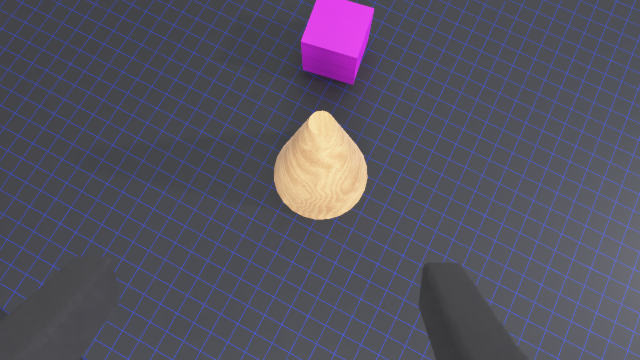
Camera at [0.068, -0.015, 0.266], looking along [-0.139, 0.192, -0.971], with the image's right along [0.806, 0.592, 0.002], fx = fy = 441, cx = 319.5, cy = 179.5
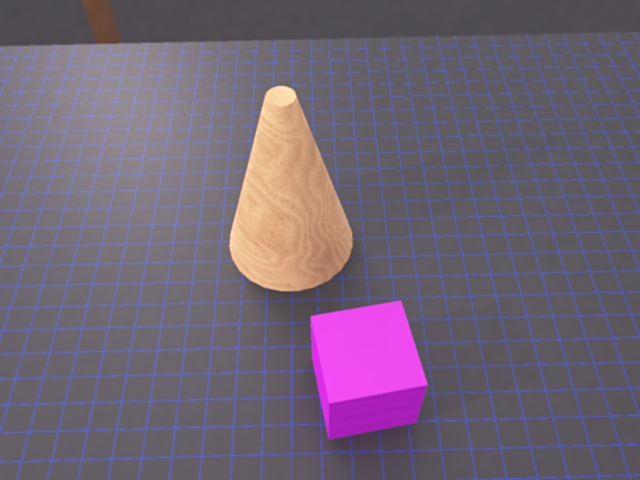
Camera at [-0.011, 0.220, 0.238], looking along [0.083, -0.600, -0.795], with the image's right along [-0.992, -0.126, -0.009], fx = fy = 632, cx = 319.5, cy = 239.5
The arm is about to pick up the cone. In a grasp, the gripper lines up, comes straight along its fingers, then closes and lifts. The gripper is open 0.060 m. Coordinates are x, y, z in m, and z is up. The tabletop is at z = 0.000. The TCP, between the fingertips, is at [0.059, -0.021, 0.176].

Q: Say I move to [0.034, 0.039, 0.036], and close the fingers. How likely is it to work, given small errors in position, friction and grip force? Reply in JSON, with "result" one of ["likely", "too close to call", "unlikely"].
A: {"result": "likely"}

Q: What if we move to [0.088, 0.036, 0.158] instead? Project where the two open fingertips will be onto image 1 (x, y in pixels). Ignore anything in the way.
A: [385, 165] and [622, 169]
